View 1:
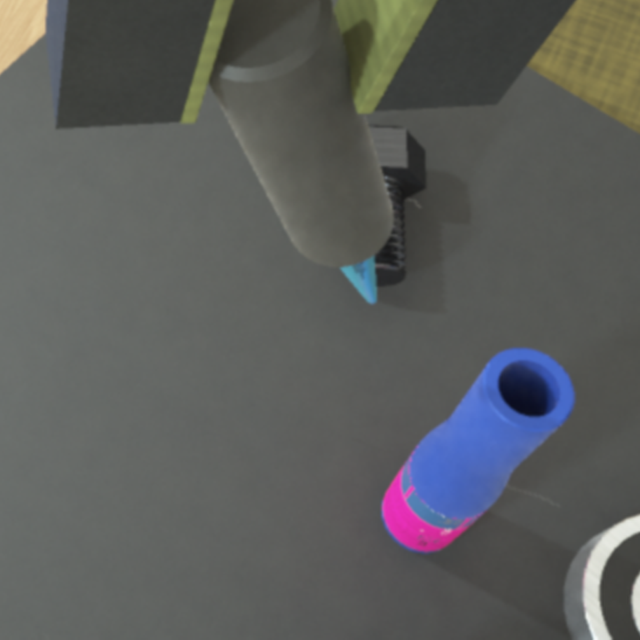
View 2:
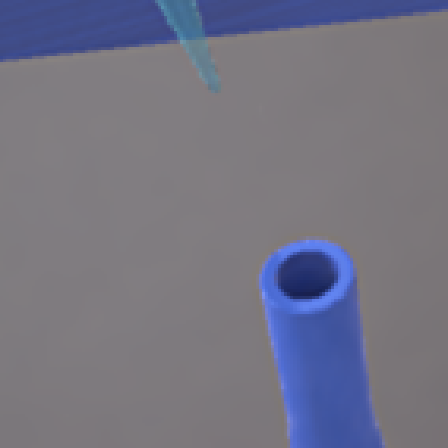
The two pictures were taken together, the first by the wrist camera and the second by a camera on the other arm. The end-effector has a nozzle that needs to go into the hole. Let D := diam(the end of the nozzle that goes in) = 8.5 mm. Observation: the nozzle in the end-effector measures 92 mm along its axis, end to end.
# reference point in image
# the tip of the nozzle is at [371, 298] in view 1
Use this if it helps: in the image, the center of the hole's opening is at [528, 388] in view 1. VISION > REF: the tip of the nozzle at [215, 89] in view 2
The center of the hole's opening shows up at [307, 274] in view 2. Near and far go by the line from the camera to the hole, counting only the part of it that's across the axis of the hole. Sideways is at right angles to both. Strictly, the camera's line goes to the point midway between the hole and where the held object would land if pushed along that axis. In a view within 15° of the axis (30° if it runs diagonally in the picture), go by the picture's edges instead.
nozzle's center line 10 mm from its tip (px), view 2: [194, 41]
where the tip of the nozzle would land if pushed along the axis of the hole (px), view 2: [230, 160]
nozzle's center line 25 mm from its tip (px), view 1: [350, 246]
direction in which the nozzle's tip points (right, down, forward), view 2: [0.20, 0.79, 0.58]

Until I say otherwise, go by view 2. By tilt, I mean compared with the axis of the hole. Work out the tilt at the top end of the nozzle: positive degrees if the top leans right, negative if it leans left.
-10°

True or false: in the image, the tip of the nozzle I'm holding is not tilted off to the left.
True
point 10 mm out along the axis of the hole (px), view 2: [300, 234]
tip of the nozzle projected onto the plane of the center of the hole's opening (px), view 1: [360, 331]

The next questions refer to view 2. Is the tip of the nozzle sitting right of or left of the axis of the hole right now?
left

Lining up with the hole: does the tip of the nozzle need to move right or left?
right
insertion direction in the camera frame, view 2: [-0.01, 0.73, 0.68]

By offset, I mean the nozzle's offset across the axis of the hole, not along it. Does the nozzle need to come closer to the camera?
Yes.

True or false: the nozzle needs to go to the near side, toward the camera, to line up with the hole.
True
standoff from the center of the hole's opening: 17 mm

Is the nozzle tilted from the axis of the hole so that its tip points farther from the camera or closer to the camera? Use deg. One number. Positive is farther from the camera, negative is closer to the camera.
-10

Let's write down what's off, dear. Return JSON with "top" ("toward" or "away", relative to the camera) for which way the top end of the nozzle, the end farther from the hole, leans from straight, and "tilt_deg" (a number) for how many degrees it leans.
{"top": "away", "tilt_deg": 10}

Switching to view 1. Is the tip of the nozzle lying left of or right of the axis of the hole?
left

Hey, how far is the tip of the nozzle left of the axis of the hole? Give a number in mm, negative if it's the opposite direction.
28
